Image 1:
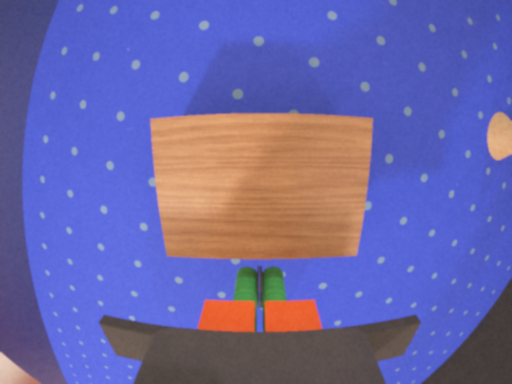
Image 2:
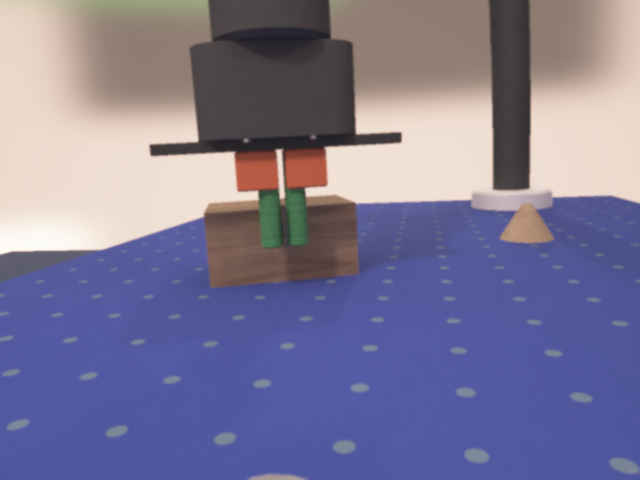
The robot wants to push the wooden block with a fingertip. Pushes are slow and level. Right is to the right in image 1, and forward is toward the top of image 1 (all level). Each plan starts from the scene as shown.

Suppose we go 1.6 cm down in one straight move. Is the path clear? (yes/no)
yes

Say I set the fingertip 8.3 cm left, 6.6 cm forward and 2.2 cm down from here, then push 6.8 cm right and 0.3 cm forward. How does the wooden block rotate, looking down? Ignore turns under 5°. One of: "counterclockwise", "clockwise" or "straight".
clockwise

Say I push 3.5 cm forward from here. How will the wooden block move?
It slides along with almost no turn.
